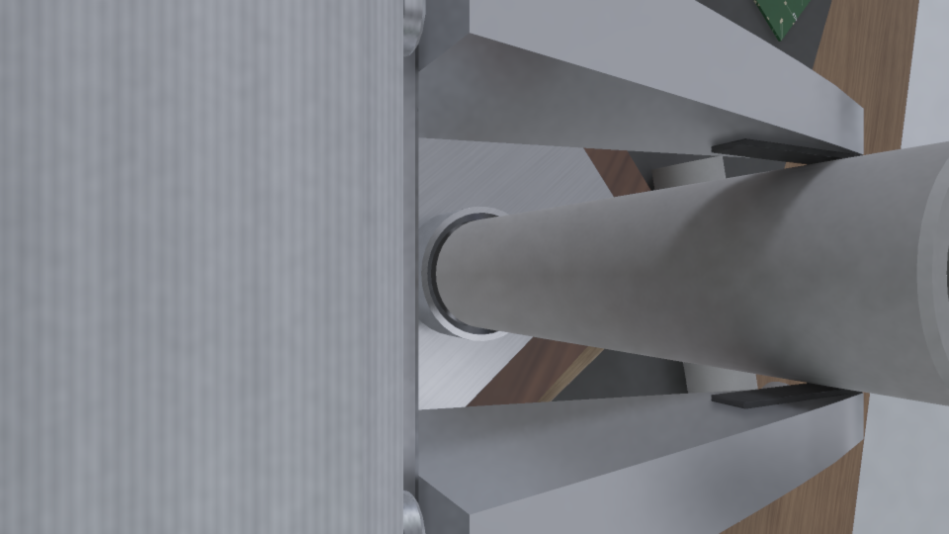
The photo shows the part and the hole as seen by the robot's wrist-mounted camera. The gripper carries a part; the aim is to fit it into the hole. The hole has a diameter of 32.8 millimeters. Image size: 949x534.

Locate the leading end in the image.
(485,273)
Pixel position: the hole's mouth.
(483,273)
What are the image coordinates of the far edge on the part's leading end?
(531,273)
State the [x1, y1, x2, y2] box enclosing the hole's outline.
[433, 219, 529, 327]
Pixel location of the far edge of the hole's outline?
(529,273)
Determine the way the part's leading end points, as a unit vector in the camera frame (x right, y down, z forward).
[-0.46, 0.00, 0.89]
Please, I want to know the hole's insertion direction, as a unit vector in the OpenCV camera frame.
[-0.46, 0.00, 0.89]
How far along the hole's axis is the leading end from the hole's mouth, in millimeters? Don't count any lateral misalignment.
1 mm
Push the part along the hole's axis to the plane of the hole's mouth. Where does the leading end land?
(483,273)
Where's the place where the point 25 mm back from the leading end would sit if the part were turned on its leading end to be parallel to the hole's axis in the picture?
(530,273)
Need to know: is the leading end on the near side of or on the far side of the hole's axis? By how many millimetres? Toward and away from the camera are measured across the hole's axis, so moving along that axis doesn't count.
0 mm
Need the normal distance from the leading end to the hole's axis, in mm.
0
